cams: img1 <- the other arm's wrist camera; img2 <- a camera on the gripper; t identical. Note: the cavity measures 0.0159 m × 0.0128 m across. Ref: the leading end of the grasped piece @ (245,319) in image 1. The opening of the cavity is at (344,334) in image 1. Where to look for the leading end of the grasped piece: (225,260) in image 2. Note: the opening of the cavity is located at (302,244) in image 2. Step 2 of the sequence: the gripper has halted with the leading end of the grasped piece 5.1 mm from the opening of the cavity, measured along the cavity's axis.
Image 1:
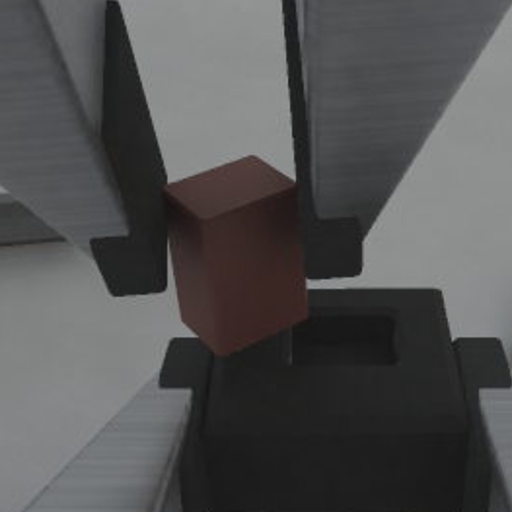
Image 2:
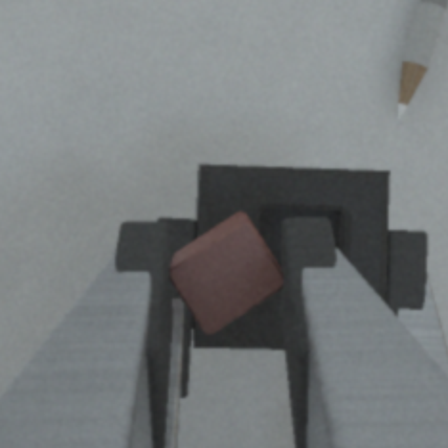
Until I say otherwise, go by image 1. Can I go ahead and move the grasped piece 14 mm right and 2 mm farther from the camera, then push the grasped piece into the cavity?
No. Swing the grasped piece's rear end 2 degrees right, pivoting on its leading end. Turn it 35 degrees clockwise, as seen from its rear end. Then make that move, and guide it straight in.

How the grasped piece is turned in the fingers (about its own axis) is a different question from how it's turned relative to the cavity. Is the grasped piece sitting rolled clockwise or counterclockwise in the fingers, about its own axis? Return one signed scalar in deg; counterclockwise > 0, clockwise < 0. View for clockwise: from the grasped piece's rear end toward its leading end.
+32
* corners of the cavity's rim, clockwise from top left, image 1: (291,310), (394,309), (400,360), (290,361)
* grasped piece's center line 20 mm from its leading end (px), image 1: (231,198)
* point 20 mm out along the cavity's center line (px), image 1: (345,218)
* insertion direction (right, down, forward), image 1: [0.00, 0.83, 0.56]
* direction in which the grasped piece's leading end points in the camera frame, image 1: [0.04, 0.82, 0.57]
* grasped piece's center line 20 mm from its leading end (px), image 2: (227,276)
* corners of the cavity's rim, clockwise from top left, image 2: (260,208), (346,211), (344,280), (258,278)
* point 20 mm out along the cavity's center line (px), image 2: (318,255)
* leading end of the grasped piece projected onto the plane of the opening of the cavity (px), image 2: (223,257)
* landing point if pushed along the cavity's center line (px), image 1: (246,347)

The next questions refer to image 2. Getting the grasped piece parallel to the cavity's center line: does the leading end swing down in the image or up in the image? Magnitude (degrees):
down, 1 degree
